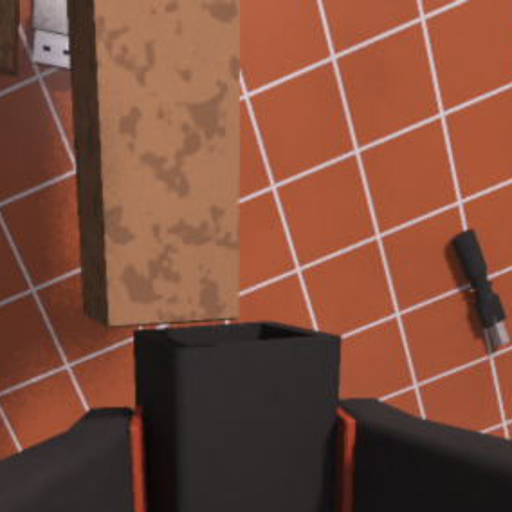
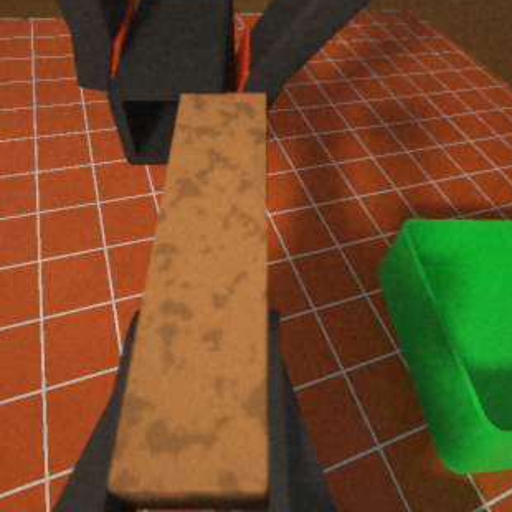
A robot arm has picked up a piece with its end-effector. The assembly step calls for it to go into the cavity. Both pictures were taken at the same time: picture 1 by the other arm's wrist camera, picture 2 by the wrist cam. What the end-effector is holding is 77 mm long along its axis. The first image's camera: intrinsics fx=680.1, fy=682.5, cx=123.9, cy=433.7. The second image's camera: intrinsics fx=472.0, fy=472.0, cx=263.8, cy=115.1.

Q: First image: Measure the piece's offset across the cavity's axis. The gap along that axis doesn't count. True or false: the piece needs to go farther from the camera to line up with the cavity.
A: True
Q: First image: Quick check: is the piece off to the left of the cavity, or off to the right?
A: It's off to the left.
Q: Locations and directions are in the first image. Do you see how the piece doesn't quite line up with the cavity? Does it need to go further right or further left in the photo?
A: It needs to go further right.
